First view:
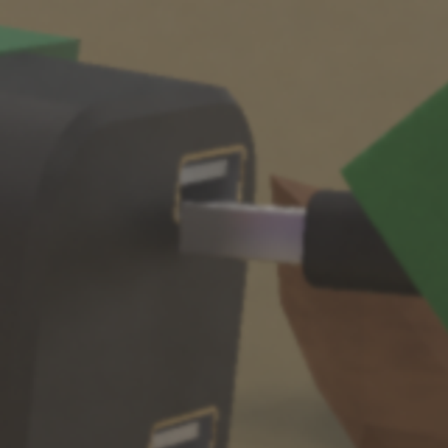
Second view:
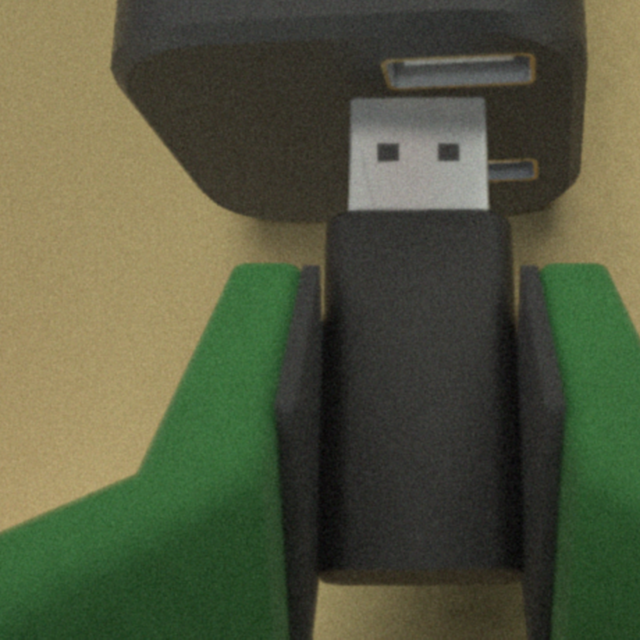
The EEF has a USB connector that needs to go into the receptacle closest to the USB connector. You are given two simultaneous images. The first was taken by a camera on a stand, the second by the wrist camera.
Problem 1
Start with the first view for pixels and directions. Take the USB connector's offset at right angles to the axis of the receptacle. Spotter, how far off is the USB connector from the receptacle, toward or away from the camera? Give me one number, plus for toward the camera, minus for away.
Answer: +3 mm

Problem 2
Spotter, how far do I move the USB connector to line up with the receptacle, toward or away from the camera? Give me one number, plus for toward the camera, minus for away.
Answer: -3 mm

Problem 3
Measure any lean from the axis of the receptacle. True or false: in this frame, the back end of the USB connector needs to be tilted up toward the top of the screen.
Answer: False

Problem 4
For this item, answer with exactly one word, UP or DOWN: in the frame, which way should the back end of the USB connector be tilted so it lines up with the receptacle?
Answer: DOWN

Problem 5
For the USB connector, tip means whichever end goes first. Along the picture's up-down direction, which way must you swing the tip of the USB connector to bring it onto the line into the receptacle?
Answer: Upward

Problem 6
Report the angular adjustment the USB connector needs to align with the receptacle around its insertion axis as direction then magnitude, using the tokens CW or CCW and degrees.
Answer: CCW 6

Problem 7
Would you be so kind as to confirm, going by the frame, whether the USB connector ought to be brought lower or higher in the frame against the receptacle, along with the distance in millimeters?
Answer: Higher, 4 mm

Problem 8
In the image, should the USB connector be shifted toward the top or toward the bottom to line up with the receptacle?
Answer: Toward the top

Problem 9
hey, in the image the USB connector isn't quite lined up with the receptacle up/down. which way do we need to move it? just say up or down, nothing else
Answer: up
